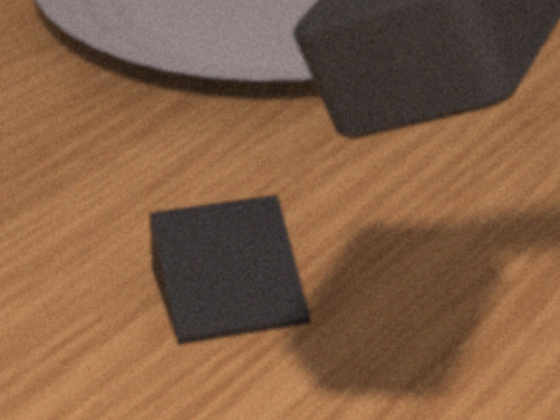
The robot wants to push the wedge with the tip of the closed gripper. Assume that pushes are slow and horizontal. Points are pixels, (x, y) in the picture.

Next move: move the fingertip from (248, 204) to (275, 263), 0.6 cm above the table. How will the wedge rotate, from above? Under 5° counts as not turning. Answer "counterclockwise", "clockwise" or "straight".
clockwise
